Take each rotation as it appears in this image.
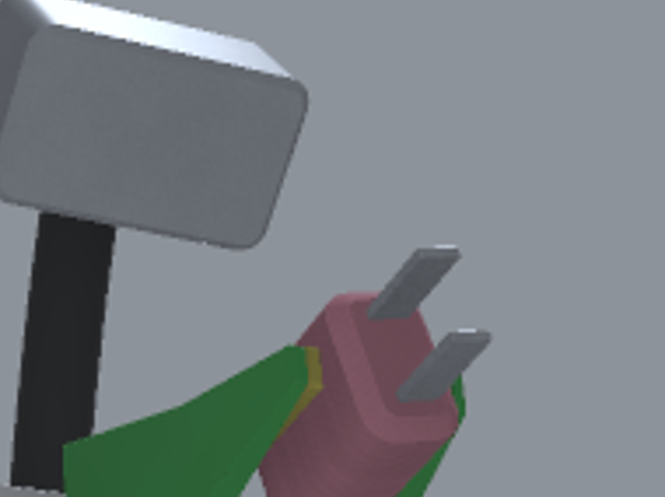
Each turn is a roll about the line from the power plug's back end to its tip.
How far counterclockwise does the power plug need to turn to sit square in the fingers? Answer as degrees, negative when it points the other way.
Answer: -14
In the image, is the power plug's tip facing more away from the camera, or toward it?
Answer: toward
